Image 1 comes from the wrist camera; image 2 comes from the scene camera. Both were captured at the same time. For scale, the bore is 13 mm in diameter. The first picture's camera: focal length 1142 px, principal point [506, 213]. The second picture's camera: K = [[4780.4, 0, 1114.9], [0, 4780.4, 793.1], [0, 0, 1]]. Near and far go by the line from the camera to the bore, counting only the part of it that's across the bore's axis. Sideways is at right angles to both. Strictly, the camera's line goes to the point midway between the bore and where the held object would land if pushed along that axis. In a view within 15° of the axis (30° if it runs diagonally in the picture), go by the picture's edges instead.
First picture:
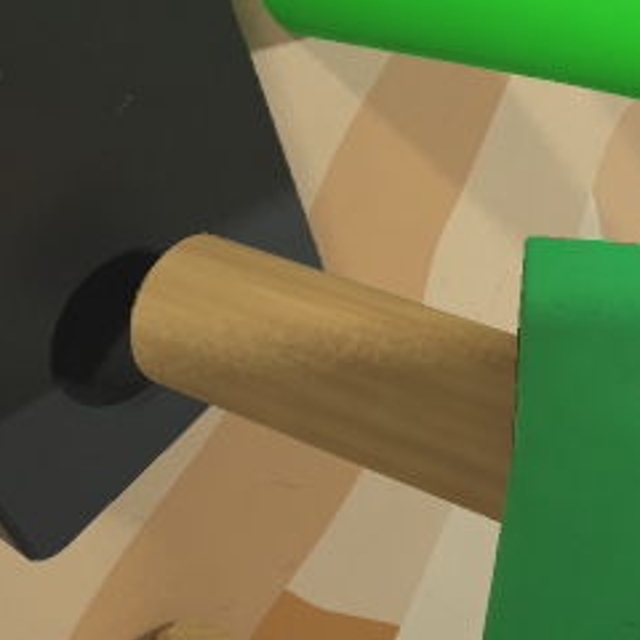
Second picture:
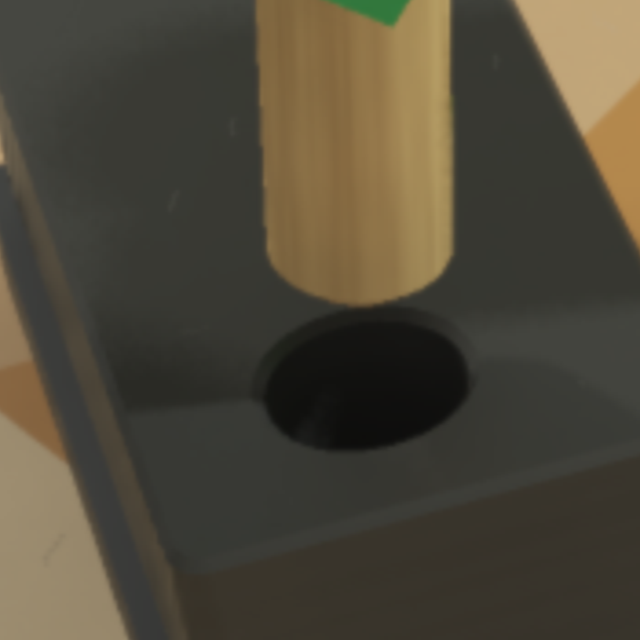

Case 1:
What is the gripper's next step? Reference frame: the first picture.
Tilt the held rod's rear end 5° toward the bottom of the picture and 6° toward the viewer, pivoting on its tip. Shift the held rod 3.5 mm toward the bottom of the picture and 3.2 mm away from the viewer. Then guide it straight in.
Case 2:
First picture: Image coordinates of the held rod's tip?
[176, 304]
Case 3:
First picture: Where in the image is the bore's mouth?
[130, 333]
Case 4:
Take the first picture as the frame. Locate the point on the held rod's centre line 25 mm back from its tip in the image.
[468, 412]
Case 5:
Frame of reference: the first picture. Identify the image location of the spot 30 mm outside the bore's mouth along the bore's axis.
[425, 492]
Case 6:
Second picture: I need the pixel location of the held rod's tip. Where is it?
[360, 258]
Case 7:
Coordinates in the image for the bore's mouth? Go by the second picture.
[365, 377]
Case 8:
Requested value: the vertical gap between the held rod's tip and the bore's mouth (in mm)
5.8 mm
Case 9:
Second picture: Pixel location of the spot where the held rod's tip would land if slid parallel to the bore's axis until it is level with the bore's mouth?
[374, 329]
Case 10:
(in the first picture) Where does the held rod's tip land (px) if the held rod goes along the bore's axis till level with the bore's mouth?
[127, 279]
